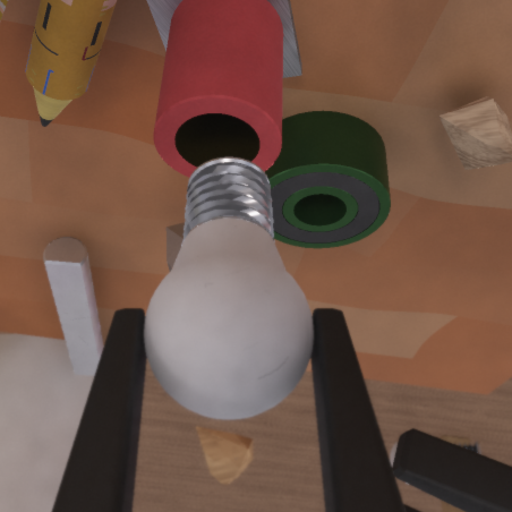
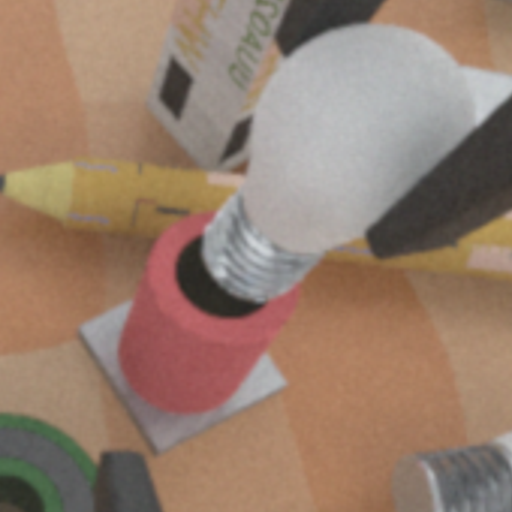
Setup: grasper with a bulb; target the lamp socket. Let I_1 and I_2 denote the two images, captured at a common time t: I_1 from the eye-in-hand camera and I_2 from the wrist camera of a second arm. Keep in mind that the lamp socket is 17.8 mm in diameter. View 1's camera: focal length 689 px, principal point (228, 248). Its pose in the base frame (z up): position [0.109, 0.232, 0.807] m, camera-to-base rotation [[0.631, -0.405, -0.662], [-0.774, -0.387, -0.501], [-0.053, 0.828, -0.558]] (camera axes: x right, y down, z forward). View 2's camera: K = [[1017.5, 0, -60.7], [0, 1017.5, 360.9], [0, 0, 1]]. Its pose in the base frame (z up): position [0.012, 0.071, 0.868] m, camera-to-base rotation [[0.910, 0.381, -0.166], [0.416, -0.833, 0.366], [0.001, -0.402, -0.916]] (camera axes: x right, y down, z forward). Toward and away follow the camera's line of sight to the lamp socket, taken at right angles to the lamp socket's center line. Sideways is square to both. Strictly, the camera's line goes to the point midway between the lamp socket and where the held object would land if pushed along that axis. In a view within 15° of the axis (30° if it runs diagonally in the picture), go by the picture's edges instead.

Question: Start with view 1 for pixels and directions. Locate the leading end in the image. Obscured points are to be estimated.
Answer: (228, 186)

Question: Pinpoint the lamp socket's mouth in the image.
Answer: (217, 143)

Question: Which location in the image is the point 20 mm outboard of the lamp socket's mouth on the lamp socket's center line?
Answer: (210, 221)

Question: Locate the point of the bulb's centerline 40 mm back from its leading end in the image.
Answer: (228, 358)

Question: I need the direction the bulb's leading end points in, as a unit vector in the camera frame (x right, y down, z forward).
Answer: [0.00, -0.75, 0.67]

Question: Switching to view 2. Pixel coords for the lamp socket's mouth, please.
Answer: (224, 274)

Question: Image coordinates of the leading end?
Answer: (249, 257)

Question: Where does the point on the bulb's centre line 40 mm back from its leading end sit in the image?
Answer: (379, 110)

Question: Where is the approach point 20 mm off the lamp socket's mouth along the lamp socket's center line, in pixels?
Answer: (257, 214)

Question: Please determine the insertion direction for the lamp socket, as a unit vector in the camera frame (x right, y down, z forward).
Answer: [0.00, 0.40, 0.92]

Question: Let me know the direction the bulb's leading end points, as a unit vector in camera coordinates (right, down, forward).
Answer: [-0.15, 0.38, 0.91]

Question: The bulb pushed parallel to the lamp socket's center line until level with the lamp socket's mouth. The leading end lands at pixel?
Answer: (231, 289)

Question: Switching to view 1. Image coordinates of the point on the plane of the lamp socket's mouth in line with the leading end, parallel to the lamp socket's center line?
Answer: (231, 144)

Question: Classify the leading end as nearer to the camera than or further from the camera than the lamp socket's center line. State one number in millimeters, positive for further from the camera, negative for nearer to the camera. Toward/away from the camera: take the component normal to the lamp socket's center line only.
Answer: -0.2

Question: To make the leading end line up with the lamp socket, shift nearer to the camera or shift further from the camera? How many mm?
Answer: further, 0.2 mm

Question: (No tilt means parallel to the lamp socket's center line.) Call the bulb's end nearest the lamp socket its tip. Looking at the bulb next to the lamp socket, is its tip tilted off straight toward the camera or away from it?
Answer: Its tip is tilted off away from the camera.

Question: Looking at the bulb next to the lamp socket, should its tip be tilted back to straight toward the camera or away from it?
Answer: Its tip should be tilted back toward the camera.

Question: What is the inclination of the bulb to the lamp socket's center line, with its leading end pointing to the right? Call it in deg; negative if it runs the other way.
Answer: -3

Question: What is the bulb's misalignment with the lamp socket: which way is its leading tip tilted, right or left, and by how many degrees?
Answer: Left, 3 degrees

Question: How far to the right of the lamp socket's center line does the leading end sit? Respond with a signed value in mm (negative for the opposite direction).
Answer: 3.0
